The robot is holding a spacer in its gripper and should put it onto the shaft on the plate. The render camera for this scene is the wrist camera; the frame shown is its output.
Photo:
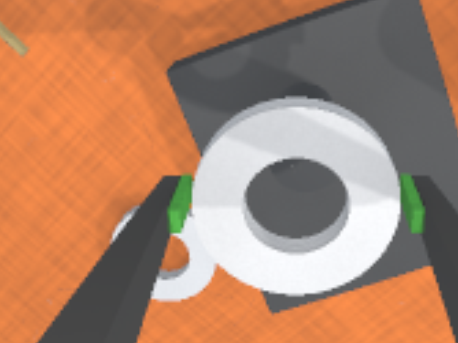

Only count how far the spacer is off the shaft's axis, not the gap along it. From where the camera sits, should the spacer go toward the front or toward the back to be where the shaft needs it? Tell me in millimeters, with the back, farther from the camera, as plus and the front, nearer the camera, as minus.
+8.3 mm

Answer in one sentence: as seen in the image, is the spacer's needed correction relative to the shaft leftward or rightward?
Its needed correction is rightward.

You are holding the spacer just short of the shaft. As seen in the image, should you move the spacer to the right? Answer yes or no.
Yes

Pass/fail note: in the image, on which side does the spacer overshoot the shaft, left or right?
Left
